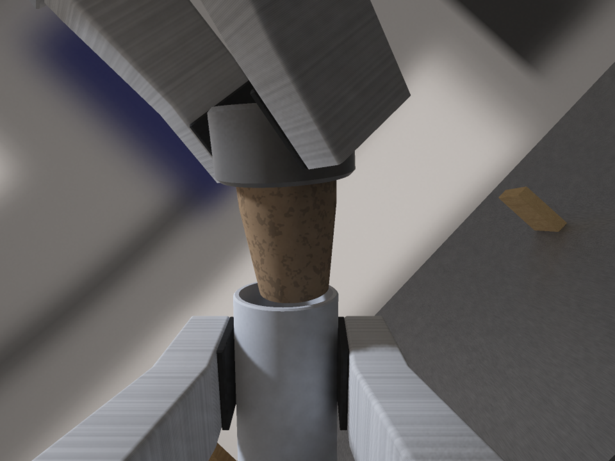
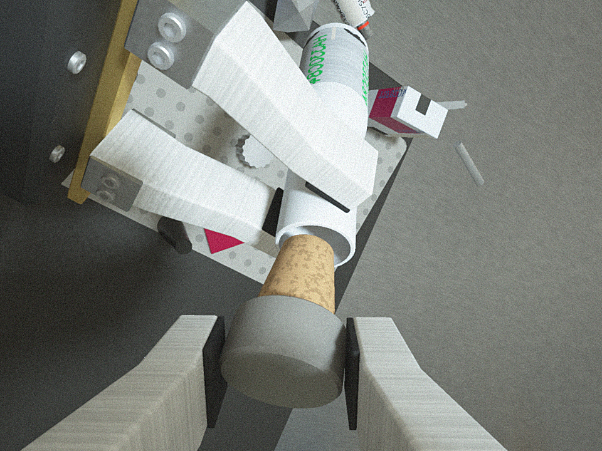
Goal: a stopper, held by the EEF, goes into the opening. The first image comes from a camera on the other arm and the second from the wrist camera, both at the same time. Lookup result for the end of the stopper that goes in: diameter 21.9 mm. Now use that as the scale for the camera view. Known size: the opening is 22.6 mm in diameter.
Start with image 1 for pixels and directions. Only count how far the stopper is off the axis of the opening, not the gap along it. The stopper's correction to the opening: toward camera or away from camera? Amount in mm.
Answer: Away from camera, 1.1 mm.

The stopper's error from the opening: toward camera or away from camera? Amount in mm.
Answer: Toward camera, 1.1 mm.

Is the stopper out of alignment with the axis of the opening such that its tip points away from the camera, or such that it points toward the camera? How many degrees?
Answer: away, 7°

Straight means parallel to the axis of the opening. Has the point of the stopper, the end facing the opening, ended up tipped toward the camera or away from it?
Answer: Away from it

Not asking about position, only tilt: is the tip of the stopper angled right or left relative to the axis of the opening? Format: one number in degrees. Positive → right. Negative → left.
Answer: +4
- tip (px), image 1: (294, 288)
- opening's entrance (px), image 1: (286, 291)
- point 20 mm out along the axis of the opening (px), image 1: (285, 209)
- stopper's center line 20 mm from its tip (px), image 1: (288, 206)
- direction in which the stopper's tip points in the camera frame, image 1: [0.06, 0.96, 0.27]
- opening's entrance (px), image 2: (314, 247)
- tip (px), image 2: (307, 252)
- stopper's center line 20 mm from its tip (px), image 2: (295, 305)
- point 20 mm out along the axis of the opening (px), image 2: (308, 305)
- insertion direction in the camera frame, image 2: [0.10, -0.78, 0.62]
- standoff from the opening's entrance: 0.0012 m
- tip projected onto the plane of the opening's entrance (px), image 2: (308, 249)
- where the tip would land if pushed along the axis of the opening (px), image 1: (294, 293)
